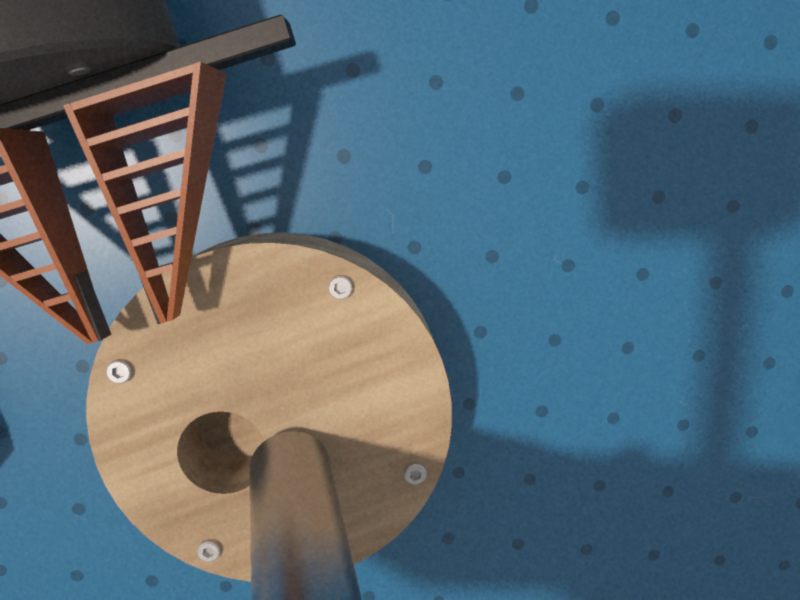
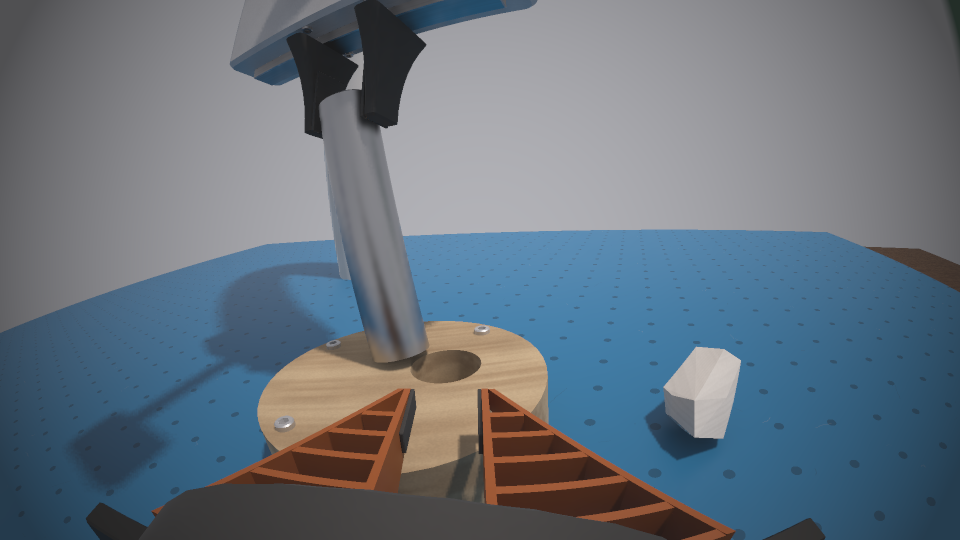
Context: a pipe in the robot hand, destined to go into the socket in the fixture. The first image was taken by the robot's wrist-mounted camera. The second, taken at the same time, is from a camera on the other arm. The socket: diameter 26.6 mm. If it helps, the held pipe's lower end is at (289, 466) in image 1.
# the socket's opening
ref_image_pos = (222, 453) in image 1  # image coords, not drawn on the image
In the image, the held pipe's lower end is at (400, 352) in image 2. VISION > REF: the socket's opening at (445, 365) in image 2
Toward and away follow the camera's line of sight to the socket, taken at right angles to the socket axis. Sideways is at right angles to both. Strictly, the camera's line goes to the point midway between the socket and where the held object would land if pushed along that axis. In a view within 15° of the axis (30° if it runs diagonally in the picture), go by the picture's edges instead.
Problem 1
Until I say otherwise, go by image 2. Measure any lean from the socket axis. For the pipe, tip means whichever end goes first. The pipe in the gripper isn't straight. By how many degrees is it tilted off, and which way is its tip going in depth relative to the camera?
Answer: 10.2°, tip toward the camera
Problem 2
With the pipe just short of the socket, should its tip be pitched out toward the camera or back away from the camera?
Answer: Back away from the camera
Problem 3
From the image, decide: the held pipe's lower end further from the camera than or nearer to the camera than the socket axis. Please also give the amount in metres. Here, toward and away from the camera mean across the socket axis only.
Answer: further, 0.0126 m
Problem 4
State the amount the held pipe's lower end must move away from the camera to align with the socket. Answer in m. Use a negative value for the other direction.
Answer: -0.0126
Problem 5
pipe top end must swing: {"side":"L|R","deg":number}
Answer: {"side":"R","deg":5.7}
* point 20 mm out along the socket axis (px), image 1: (206, 486)
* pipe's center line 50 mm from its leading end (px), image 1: (304, 587)
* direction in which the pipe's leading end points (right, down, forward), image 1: [-0.23, -0.31, 0.92]
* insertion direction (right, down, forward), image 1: [-0.06, -0.21, 0.98]
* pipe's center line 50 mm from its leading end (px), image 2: (370, 229)
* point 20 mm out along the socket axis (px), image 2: (438, 315)
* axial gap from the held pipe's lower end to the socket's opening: 0.0025 m
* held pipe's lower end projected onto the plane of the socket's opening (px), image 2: (402, 357)
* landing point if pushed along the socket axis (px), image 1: (290, 462)
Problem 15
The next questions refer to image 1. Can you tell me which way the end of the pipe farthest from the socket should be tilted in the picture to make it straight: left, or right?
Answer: Left
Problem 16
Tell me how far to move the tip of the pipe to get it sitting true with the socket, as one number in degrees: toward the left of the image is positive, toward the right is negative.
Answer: -11.3°
